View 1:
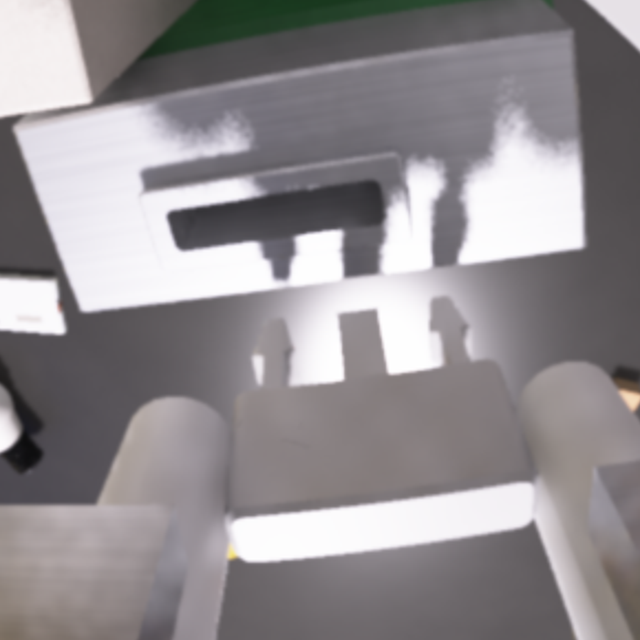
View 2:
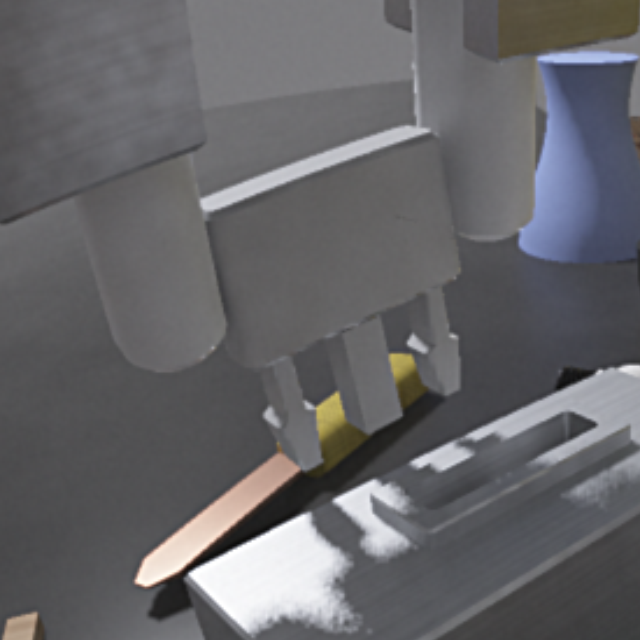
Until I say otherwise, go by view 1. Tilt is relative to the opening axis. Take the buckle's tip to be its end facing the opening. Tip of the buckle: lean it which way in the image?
Right
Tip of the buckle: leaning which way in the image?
Left
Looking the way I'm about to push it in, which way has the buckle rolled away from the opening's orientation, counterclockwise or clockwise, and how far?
Clockwise, 2.9°.
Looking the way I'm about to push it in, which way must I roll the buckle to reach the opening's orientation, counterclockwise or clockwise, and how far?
Counterclockwise, 2.9°.
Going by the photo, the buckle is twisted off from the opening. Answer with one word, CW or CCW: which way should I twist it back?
CCW
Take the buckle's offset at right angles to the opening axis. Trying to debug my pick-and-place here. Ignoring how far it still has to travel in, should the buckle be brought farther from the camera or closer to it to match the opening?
Closer
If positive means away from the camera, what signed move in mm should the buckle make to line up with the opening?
-15.1 mm
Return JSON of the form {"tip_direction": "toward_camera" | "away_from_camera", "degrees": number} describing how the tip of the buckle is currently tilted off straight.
{"tip_direction": "away_from_camera", "degrees": 1.7}
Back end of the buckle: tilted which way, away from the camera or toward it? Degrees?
Toward the camera, 1.7°
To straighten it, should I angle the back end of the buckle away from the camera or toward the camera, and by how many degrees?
Away from the camera, 1.7 degrees
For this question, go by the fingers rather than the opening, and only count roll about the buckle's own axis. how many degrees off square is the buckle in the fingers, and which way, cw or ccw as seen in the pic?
2.5° ccw
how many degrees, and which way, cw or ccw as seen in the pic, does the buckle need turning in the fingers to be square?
2.5° cw
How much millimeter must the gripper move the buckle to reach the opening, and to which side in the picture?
15.0 mm to the left
